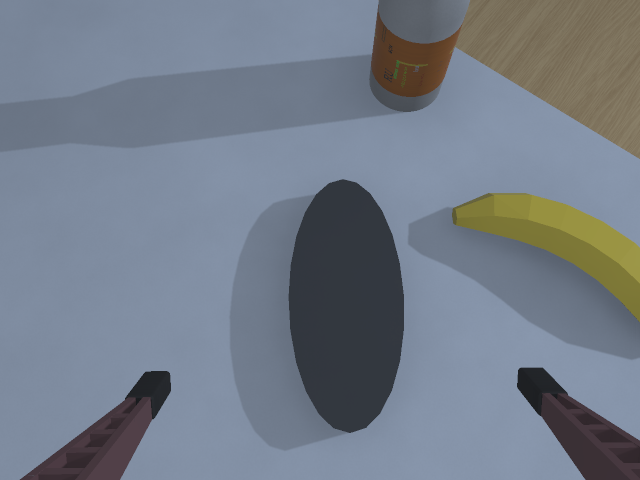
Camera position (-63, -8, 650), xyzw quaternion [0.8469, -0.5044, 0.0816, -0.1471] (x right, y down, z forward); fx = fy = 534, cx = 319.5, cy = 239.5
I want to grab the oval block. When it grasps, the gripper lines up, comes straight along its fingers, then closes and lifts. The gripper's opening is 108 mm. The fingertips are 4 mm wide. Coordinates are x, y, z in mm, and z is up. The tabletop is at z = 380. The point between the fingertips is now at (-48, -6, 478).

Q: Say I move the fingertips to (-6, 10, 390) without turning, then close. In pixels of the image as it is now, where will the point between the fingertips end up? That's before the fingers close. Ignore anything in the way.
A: (349, 302)

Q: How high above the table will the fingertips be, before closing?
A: 10 mm

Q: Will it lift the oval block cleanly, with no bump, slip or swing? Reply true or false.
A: true

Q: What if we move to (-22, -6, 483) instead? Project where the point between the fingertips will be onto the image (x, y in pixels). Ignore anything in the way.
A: (381, 305)

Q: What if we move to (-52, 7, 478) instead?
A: (299, 372)
